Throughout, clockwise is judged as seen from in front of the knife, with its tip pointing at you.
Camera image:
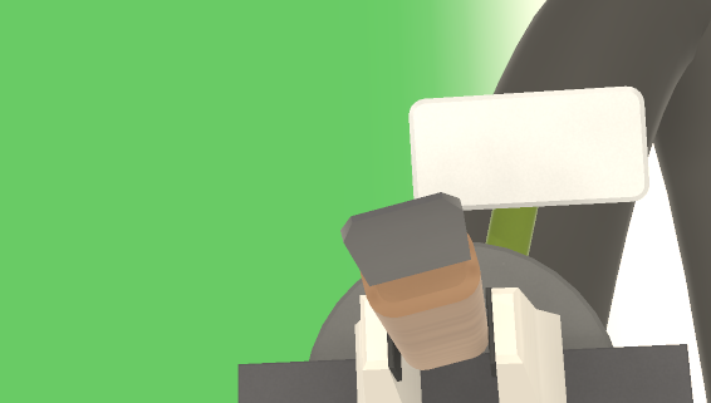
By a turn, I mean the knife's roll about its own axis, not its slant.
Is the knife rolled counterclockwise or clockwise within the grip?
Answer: Counterclockwise
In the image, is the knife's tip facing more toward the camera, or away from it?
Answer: Toward
